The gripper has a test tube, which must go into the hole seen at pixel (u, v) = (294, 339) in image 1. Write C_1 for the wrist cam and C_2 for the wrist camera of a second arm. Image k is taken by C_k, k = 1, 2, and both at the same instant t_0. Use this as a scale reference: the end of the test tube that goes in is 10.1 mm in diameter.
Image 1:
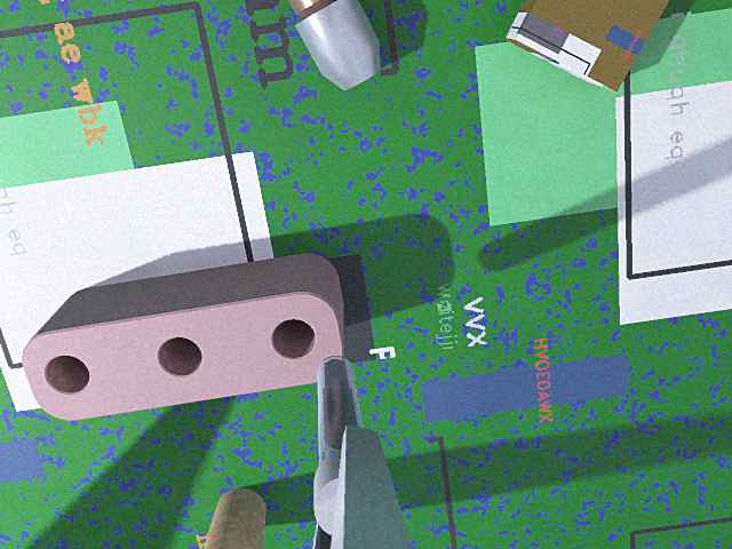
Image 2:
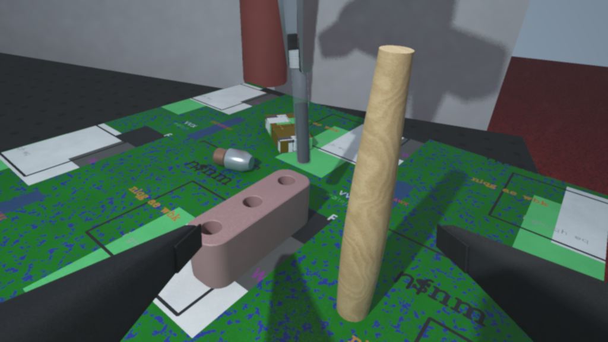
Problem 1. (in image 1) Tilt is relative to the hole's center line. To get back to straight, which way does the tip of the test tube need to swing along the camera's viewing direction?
Toward the camera
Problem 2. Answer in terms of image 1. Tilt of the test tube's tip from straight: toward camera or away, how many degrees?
Away, 9.6°
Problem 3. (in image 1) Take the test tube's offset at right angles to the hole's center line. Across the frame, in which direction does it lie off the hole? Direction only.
right
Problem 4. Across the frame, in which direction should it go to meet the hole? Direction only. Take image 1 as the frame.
left
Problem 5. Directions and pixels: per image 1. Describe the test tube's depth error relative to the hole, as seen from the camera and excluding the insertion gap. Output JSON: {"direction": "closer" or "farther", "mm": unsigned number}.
{"direction": "farther", "mm": 3.4}
